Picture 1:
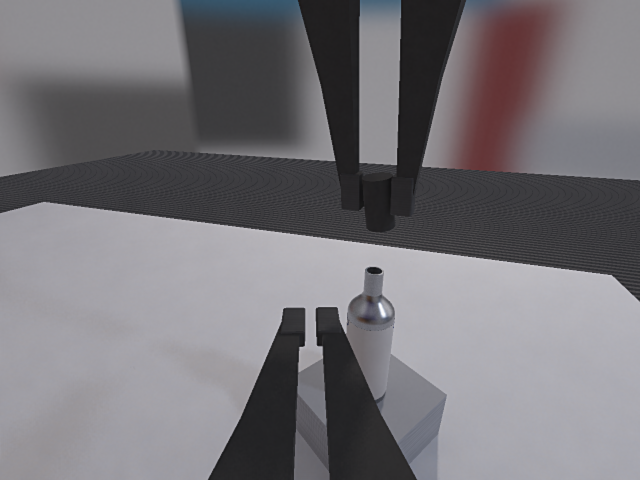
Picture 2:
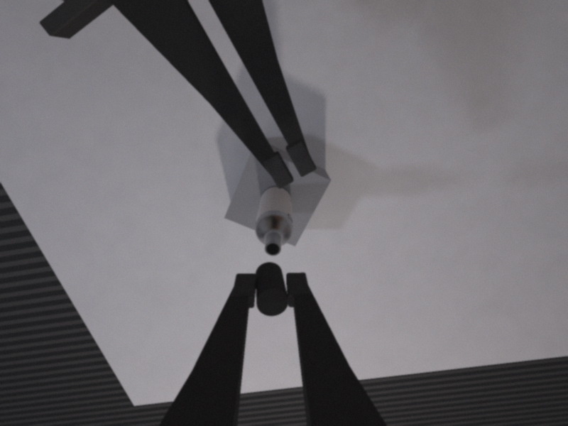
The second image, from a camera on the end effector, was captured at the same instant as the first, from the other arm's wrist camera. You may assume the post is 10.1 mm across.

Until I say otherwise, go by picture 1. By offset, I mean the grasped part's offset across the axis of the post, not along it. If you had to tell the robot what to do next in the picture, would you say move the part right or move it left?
I'd say move it left.

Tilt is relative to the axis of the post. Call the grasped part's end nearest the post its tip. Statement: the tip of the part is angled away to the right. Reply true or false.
true

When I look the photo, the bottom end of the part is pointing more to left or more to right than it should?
right

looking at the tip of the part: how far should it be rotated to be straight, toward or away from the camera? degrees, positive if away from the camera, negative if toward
-4°
